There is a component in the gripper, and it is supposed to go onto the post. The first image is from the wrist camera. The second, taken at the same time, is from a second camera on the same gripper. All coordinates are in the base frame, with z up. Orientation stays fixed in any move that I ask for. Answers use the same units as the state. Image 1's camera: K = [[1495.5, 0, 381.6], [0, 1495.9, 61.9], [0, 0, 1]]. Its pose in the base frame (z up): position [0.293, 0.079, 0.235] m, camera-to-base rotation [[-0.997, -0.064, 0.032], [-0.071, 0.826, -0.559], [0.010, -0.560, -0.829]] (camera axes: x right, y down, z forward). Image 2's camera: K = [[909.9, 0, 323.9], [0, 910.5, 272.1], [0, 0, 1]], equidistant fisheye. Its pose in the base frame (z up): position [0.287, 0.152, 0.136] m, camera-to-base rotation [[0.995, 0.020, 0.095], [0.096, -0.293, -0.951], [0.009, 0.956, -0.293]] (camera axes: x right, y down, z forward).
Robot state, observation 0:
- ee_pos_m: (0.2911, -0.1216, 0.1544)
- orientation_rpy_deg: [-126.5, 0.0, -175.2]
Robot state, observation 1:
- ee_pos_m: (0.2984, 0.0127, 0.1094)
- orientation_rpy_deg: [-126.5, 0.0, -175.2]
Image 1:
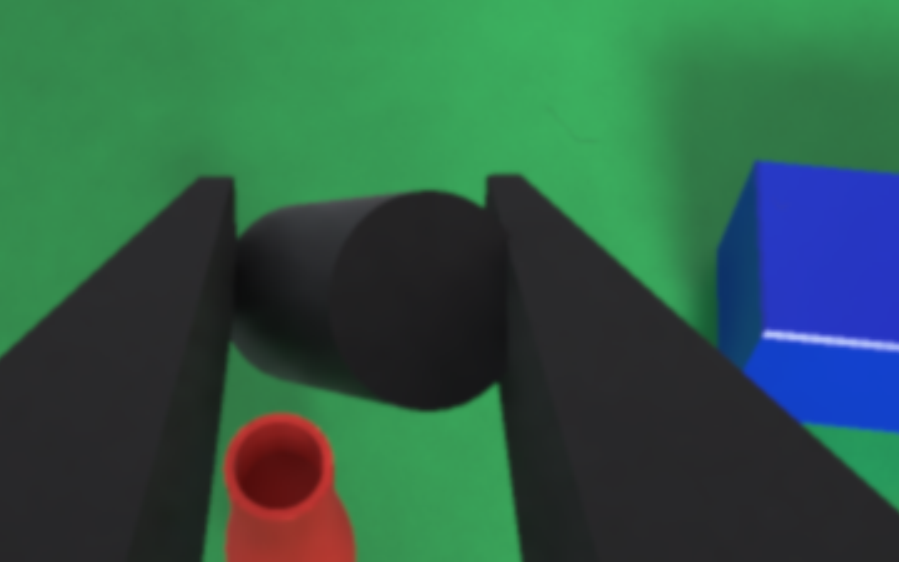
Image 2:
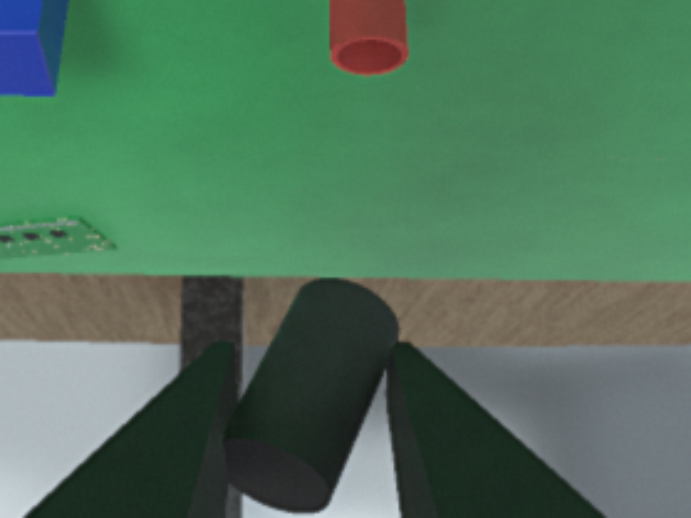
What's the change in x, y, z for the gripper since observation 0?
(0.0073, 0.1343, -0.0450)
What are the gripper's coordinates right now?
(0.2984, 0.0127, 0.1094)
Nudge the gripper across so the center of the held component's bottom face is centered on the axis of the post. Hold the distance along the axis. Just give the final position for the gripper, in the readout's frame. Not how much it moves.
(0.3028, 0.0147, 0.1094)
